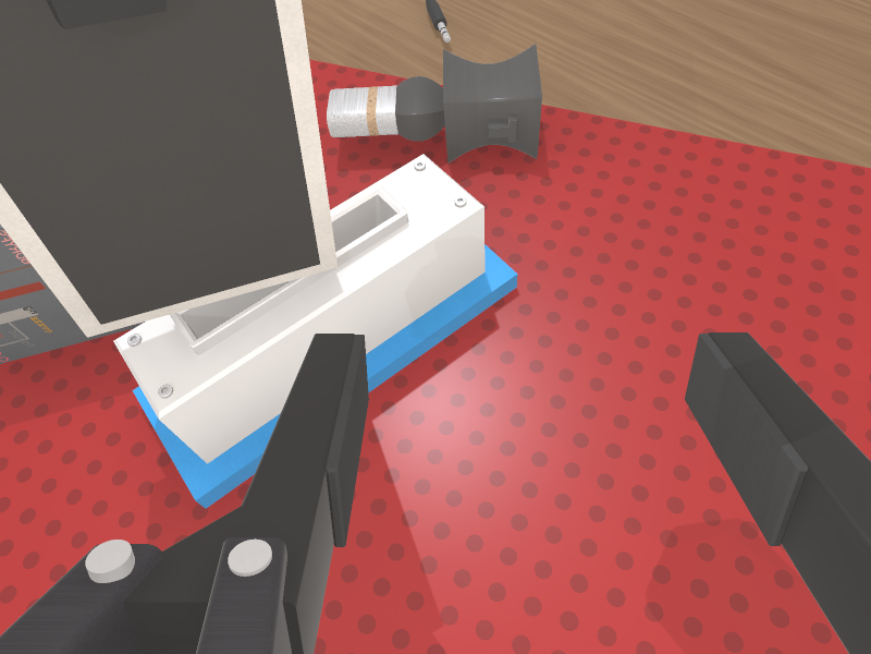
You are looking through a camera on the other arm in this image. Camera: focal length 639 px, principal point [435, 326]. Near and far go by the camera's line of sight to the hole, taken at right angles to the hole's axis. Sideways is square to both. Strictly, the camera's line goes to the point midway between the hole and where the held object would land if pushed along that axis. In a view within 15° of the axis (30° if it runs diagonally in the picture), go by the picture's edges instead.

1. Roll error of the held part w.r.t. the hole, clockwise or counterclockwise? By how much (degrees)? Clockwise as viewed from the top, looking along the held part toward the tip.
clockwise, 16°

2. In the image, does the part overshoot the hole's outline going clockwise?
Yes.

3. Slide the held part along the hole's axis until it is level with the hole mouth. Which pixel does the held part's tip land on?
[221, 299]

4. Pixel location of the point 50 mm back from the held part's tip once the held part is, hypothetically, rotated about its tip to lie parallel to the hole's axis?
[135, 163]

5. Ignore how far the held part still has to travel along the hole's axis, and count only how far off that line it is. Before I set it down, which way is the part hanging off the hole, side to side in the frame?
Left

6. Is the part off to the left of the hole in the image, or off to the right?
It's off to the left.

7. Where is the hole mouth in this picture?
[292, 260]

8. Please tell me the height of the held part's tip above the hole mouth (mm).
4.8 mm

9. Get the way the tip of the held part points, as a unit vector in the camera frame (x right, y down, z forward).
[-0.04, 0.55, 0.83]

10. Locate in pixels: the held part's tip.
[215, 290]

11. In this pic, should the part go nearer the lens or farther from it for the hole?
Farther

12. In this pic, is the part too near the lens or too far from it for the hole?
Too near

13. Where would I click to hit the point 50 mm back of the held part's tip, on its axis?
[161, 158]

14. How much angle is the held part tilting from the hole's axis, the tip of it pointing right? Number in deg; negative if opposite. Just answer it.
-7

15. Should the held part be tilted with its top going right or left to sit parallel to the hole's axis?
left

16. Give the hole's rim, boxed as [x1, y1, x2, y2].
[179, 192, 397, 337]

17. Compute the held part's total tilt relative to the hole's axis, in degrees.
7°
